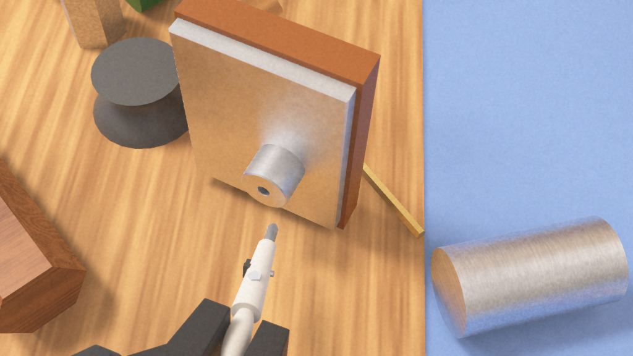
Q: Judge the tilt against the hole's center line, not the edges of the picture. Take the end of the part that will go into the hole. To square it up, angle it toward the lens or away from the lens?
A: Toward the lens
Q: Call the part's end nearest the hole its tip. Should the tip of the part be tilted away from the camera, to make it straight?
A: No
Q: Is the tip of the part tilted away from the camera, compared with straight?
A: Yes
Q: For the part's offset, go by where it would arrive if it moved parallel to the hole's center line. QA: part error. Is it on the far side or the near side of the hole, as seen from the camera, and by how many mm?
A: Far side, 8.7 mm
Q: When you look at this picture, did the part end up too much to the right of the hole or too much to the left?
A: right
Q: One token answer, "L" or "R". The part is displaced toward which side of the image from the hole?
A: R
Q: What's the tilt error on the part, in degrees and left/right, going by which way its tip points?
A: 9° left
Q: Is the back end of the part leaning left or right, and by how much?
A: Right, 9°
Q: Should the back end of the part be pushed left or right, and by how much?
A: Left, 9°
